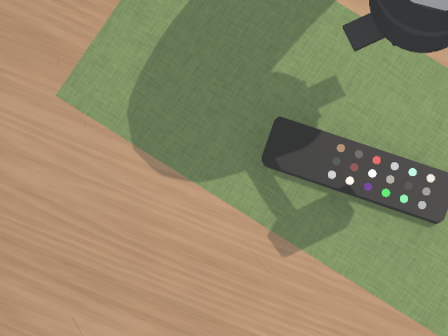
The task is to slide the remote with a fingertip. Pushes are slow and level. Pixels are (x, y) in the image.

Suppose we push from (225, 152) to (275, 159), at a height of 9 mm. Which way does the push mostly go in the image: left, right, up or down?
right

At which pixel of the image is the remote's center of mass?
(358, 170)

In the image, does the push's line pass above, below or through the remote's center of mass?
Through it

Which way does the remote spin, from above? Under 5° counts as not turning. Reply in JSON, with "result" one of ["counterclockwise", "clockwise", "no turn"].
{"result": "no turn"}
